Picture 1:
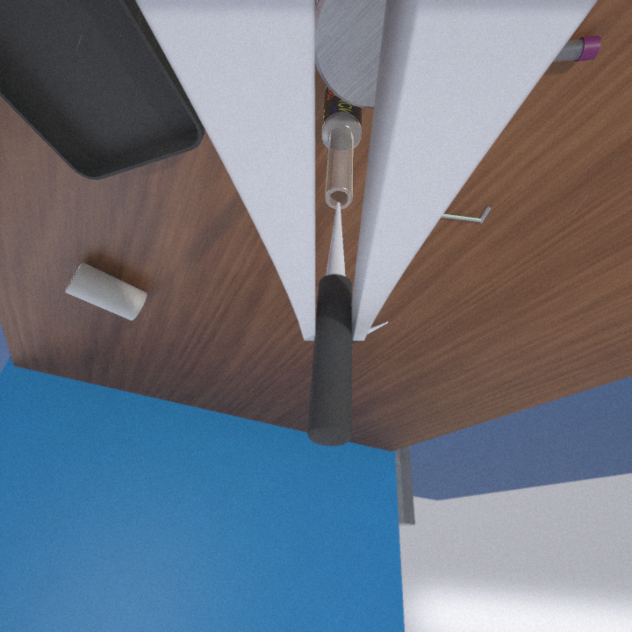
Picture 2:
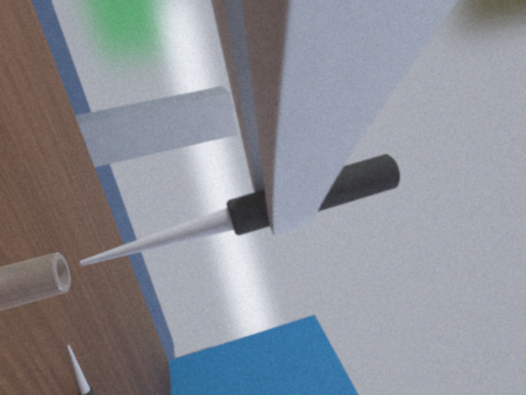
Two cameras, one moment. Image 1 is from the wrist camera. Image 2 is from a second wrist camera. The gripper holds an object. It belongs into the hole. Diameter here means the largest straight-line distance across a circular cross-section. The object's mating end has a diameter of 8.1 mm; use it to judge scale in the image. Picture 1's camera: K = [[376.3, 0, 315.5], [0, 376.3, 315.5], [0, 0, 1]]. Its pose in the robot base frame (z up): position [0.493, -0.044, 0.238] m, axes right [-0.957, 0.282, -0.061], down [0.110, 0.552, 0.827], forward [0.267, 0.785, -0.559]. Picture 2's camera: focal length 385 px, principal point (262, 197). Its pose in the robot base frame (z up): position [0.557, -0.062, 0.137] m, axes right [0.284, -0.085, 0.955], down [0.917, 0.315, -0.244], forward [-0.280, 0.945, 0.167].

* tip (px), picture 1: (338, 203)
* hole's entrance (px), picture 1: (338, 198)
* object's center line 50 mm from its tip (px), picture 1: (335, 282)
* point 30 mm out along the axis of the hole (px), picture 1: (336, 243)
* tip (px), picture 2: (81, 263)
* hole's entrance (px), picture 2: (62, 272)
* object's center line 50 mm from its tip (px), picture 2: (228, 219)
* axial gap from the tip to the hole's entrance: 7 mm
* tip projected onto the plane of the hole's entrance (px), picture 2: (59, 269)
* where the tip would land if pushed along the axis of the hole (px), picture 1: (338, 194)
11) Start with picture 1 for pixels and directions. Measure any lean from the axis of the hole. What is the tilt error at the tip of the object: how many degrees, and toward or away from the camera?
4° away from the camera
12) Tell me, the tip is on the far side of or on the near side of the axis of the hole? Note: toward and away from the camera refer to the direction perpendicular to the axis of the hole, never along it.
near side
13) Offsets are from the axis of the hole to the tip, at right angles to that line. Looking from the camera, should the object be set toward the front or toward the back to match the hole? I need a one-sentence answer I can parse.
It should be set toward the back.
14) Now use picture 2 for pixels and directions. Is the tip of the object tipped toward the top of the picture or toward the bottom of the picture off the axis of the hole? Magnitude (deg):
down, 2°
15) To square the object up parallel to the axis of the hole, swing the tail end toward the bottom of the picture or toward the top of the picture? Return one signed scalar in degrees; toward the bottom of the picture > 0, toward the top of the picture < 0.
2
